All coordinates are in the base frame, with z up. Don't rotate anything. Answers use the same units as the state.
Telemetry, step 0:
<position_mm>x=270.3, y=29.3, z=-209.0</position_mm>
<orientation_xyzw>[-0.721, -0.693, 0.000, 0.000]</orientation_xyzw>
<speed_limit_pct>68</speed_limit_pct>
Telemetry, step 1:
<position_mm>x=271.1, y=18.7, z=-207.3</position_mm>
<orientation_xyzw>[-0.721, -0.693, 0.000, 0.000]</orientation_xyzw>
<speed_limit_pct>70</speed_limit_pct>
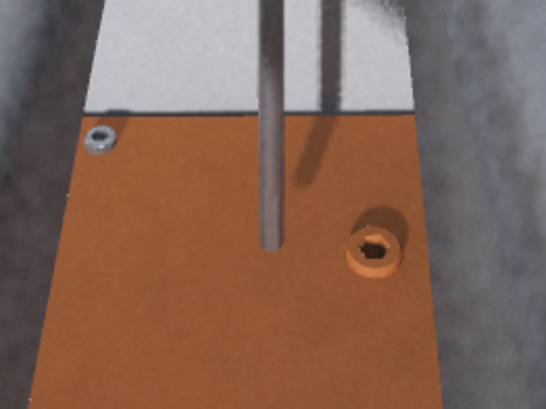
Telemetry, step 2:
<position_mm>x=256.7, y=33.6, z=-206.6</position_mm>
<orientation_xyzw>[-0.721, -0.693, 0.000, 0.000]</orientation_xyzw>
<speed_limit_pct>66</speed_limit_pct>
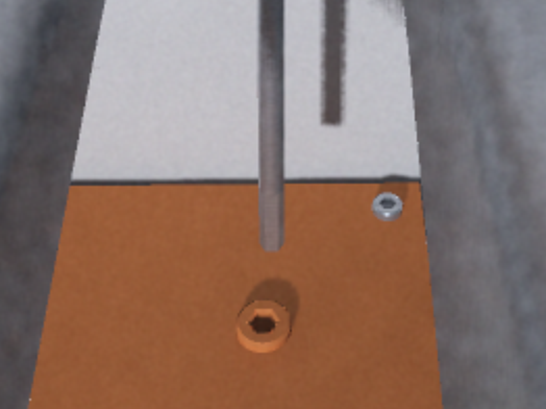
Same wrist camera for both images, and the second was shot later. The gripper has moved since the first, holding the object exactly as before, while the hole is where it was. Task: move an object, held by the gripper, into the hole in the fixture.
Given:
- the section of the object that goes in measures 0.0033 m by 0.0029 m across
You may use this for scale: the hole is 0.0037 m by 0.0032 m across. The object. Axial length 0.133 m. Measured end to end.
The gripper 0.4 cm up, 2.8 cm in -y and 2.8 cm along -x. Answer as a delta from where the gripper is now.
x=-28.0, y=-28.0, z=4.0
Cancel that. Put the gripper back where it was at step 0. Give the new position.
x=270.3, y=29.3, z=-209.0
